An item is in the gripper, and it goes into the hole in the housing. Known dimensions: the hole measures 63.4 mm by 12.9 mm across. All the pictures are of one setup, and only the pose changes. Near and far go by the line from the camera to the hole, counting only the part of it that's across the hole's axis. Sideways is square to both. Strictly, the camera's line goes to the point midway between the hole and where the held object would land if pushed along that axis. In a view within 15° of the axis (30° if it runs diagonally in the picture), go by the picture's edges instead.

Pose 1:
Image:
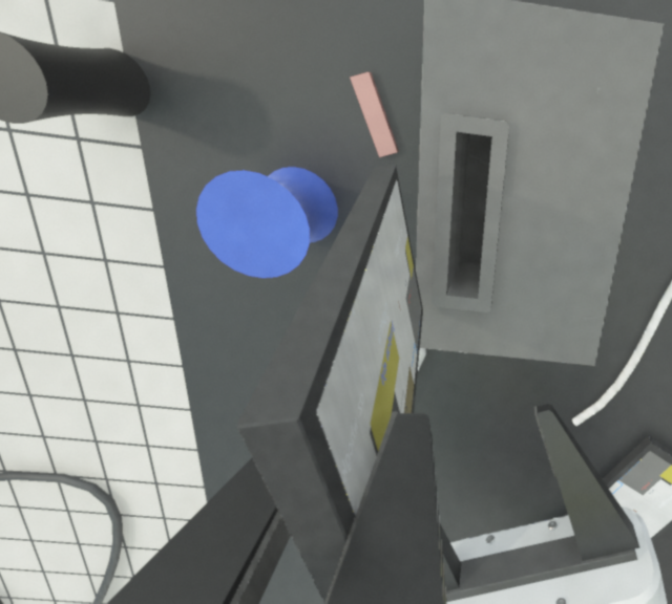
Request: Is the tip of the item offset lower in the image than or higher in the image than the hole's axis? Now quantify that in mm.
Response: 6 mm lower
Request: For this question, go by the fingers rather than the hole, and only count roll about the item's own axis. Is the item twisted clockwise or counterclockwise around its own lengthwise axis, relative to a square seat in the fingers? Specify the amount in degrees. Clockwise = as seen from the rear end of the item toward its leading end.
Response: 2 deg counterclockwise
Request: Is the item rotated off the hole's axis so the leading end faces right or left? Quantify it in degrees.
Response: 8 deg left
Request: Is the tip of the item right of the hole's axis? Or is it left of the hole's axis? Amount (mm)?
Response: 24 mm left
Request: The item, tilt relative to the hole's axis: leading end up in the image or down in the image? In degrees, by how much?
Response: 7 deg up
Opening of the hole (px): [467, 221]
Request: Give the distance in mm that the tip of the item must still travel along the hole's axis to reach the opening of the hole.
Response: Hard to tell from nearly end-on: roughly 0 to 19 mm. A look from the side would settle it.

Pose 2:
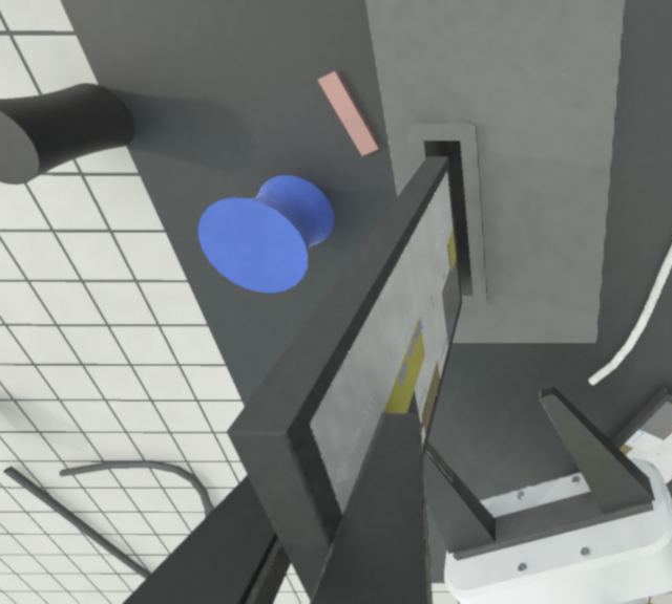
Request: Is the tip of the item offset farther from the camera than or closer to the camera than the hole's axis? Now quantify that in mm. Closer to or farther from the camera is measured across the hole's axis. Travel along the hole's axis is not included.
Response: 0 mm
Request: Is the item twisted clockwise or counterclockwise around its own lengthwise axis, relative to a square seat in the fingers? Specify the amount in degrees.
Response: 0 deg
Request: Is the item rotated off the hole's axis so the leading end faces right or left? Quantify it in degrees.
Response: 0 deg
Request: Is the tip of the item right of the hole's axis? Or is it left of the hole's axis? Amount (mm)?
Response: 0 mm
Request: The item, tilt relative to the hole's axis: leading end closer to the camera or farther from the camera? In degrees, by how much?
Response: 0 deg
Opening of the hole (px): [450, 225]
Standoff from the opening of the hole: 10 mm

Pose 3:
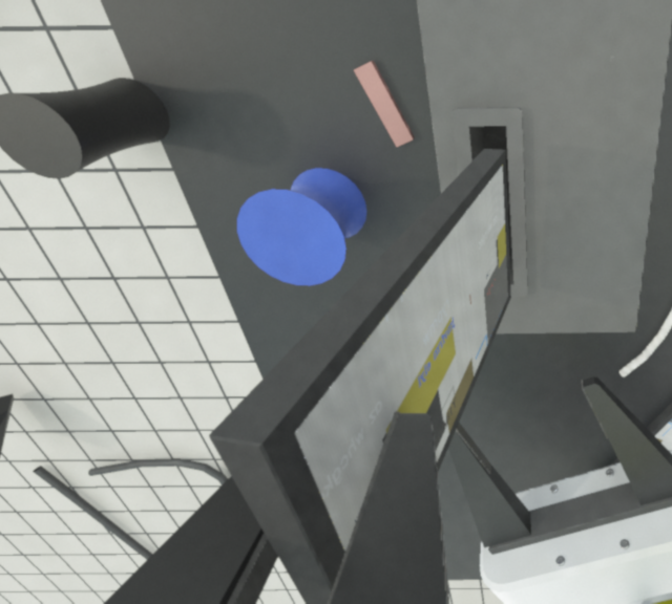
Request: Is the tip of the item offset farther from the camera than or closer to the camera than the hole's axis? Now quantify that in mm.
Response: 1 mm farther
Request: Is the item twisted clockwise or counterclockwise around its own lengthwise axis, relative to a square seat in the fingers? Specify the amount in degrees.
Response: 0 deg
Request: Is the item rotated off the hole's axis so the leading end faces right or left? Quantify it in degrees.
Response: 10 deg right
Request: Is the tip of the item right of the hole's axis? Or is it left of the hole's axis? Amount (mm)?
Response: 3 mm right
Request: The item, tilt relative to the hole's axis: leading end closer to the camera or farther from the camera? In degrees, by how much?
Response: 4 deg closer
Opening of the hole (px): [493, 212]
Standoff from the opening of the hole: 12 mm

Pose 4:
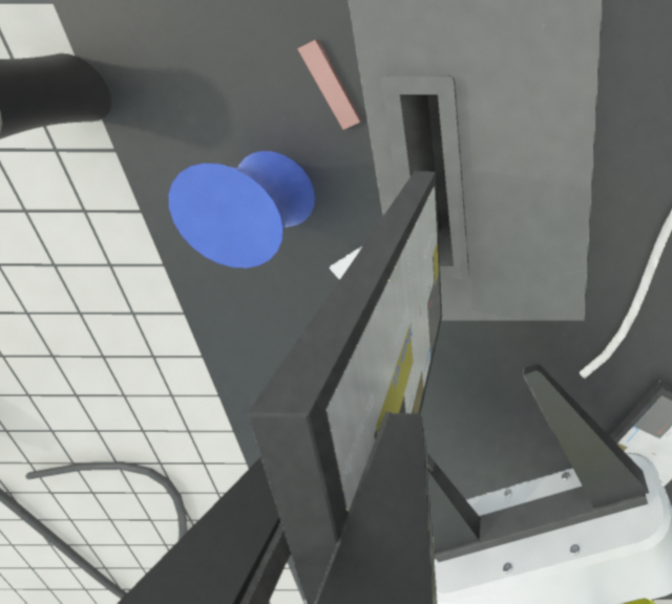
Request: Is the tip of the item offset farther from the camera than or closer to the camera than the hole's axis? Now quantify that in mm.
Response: 17 mm farther
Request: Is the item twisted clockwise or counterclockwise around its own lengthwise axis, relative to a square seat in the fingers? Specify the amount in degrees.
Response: 3 deg clockwise
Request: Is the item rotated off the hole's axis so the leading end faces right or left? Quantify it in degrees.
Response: 3 deg left
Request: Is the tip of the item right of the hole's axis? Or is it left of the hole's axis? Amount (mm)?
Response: 11 mm right
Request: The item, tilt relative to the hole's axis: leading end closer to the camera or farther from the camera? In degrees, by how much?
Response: 2 deg farther
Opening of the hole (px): [429, 188]
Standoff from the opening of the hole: 9 mm

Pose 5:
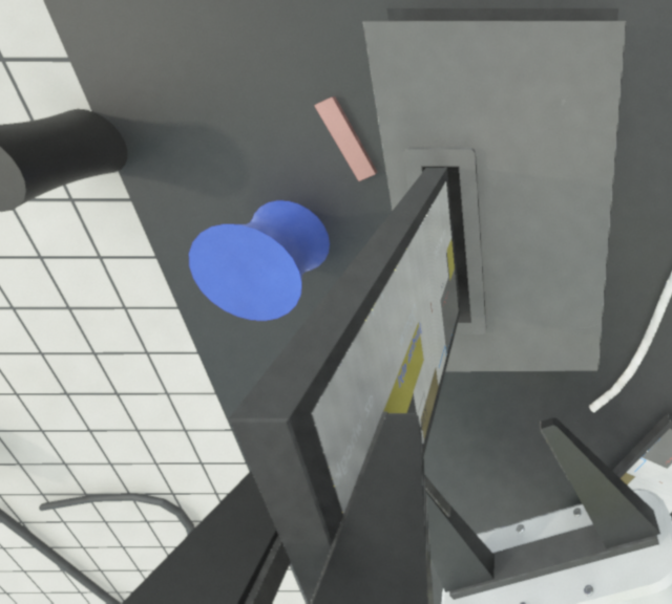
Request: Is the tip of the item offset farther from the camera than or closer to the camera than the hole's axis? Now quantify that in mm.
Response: 2 mm closer
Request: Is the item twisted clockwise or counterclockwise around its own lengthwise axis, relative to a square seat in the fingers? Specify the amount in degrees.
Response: 0 deg
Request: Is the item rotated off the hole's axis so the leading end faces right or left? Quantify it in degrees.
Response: 0 deg
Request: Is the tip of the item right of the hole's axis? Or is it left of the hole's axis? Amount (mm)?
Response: 2 mm left
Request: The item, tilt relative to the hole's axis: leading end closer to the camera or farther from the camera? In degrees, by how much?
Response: 0 deg
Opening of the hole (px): [448, 251]
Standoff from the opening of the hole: 1 mm
